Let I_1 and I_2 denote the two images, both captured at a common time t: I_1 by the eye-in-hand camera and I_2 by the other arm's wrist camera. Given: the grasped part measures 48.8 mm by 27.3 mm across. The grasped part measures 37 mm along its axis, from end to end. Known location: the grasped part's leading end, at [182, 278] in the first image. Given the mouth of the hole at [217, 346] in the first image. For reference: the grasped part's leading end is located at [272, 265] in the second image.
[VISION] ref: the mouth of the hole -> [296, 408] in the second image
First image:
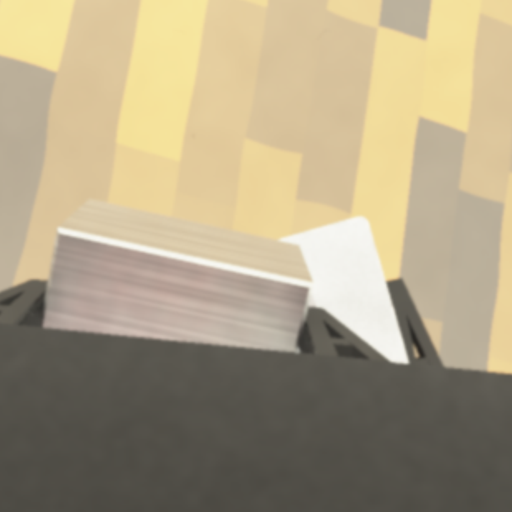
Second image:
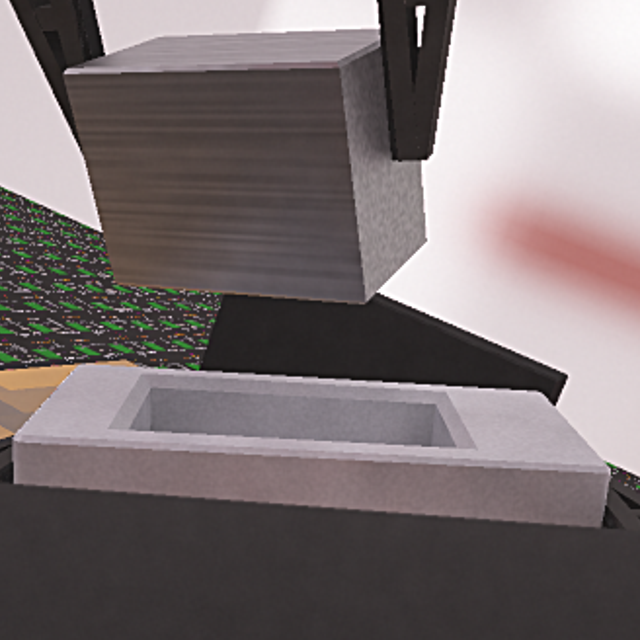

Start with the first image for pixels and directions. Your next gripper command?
Tilt the grasped part's tail end 7° right and 15° up in the image, pivoting on its leading end. Twist it 28° counterclockwise, as seen from its tail end. Shift the grasped part 10.5 mm right and 17.2 mm down in the image. Then guide it straight in.
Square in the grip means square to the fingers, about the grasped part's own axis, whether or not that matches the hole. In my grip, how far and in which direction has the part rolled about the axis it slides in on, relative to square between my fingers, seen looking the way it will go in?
7° clockwise
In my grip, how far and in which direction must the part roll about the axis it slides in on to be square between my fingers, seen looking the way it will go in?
7° counterclockwise
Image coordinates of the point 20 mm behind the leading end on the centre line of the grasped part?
[177, 301]
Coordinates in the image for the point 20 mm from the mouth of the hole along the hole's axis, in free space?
[227, 351]
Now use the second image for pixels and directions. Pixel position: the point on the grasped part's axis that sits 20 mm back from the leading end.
[254, 153]
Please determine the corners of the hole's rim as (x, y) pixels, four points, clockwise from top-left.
[151, 376], [436, 393], [463, 444], [123, 425]
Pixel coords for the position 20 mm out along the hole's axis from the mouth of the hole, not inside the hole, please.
[303, 288]
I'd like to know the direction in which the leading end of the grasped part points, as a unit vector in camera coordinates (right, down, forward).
[0.10, 0.85, 0.51]
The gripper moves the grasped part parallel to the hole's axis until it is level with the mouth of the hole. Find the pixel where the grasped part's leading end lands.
[267, 377]
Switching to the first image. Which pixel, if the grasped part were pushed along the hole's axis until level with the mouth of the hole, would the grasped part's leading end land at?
[176, 279]
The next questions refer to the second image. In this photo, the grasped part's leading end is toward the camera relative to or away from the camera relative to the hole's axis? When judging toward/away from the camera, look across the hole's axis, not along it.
Away
